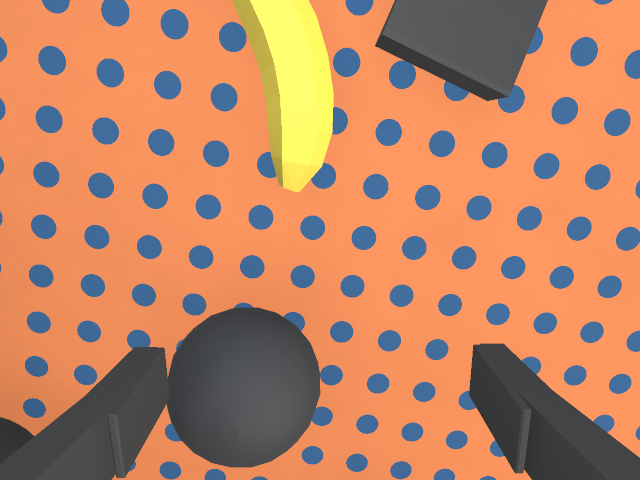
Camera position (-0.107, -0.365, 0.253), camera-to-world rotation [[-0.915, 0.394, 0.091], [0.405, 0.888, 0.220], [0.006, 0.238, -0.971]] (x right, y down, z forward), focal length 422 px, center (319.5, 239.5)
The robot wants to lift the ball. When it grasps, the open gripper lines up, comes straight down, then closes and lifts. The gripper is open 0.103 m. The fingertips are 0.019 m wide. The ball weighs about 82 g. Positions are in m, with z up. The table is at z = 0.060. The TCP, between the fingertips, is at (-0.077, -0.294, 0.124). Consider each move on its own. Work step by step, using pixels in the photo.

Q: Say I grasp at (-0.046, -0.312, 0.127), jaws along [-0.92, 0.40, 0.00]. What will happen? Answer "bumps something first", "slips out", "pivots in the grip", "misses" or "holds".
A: Open fingertips: (56, 367) and (367, 364)
Their height above the table: 0.067 m
Way in: clear.
Between the pads: nothing. They close 0.009 m short of it.
Answer: misses

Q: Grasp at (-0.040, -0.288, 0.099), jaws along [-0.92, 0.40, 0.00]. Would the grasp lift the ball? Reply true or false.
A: Open fingertips: (118, 385) and (369, 382)
Their height above the table: 0.039 m
Way in: clear.
The fingers overlap it by 0.025 m from their tips.
Width at the pads: 0.061 m
Once gripped, the pads press on it about 10° from head-on.
Weight: about 82 g
Center of mass: (245, 382), 0.004 m horizontally from the middle of where it's gripped
The pads can hold that.
Answer: true
